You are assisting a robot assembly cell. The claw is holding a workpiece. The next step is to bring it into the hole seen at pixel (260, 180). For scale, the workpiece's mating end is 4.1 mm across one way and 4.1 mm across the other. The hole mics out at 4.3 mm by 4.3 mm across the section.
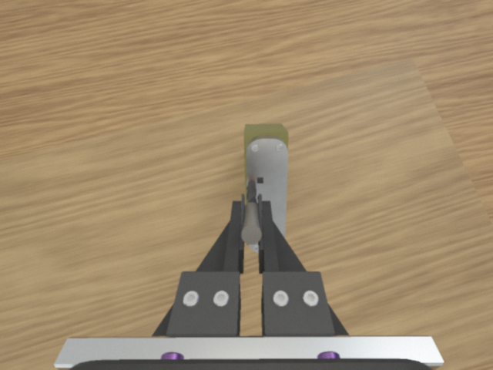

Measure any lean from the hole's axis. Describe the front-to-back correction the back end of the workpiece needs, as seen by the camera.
Leaning away from the camera
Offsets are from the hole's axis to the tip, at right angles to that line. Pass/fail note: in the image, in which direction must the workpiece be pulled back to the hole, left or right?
Right
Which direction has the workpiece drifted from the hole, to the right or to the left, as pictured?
It has drifted to the left.
